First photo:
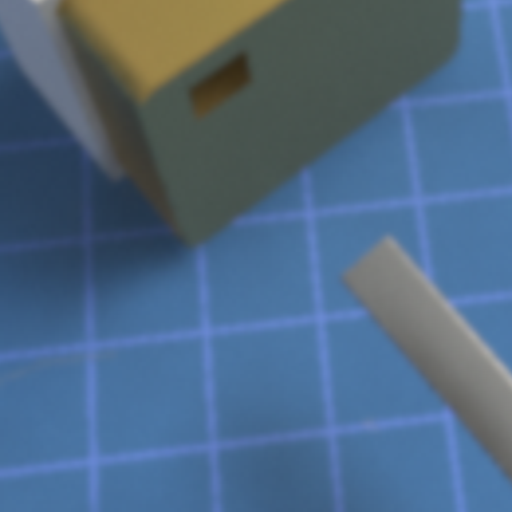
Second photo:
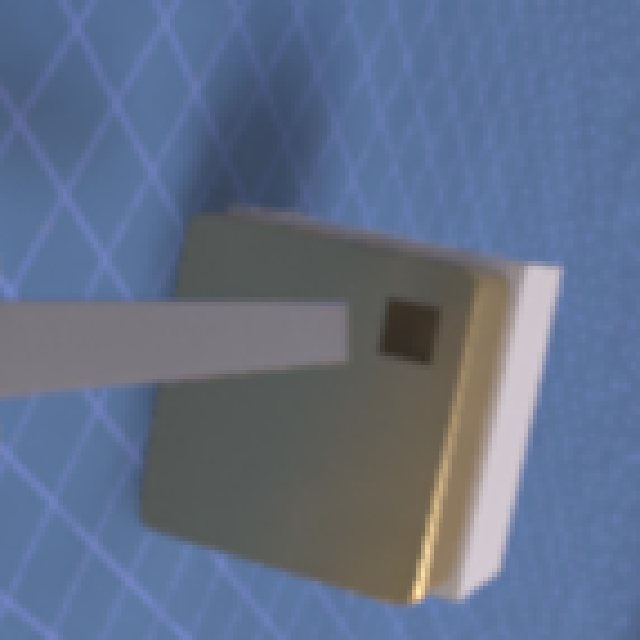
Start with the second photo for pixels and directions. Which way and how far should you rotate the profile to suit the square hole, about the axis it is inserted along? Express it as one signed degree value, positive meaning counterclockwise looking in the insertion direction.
-12°
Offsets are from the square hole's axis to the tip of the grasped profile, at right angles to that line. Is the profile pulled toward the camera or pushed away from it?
pushed
